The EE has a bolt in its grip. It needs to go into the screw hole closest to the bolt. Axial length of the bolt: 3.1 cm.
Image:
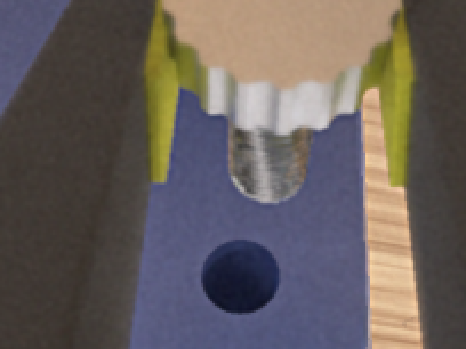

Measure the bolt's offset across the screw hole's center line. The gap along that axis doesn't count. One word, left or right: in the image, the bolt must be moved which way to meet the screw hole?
left
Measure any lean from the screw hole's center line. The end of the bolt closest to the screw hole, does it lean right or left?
It leans left.
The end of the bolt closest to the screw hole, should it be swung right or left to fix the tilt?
It should be swung right.
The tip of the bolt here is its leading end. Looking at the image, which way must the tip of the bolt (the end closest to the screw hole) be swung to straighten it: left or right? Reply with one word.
right
